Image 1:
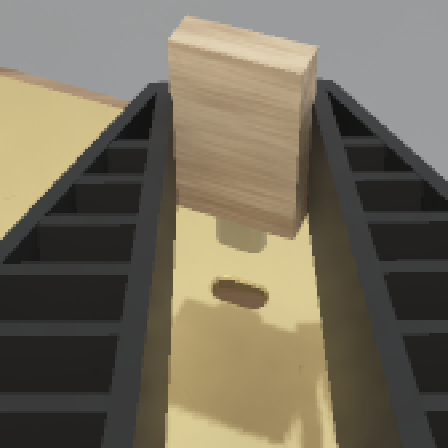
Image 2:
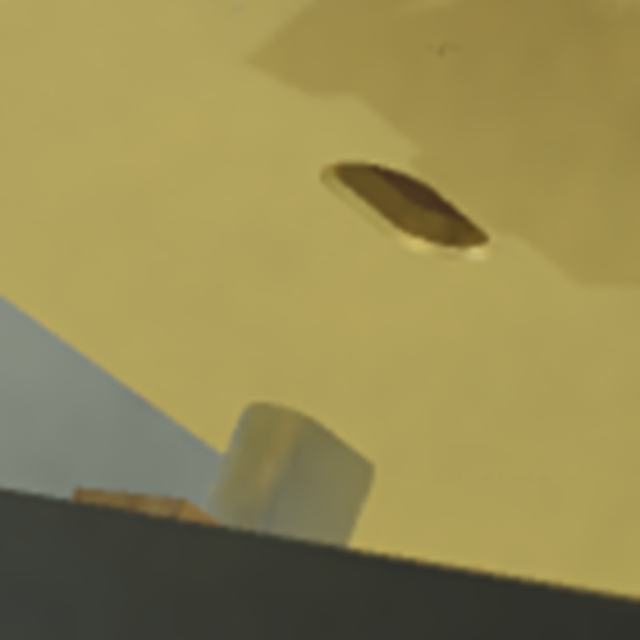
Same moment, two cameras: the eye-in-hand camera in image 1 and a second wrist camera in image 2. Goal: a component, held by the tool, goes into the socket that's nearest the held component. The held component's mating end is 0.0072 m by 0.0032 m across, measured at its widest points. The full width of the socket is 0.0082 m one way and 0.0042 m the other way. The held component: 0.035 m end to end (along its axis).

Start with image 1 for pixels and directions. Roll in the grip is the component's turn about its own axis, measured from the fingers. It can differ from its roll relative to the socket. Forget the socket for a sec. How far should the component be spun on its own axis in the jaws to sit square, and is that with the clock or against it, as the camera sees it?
23 degrees against the clock

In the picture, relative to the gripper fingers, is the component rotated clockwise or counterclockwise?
It's rotated clockwise.
